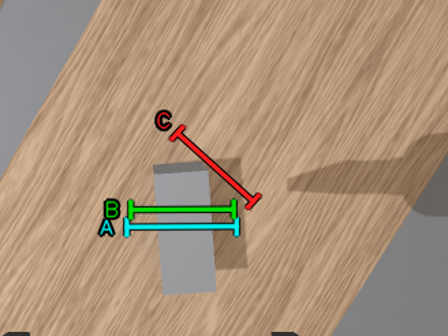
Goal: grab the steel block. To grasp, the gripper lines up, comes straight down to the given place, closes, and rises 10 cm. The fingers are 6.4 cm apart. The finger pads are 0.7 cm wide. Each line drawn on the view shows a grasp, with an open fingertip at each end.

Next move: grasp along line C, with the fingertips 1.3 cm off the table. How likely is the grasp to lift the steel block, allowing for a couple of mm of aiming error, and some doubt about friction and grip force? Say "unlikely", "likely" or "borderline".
unlikely
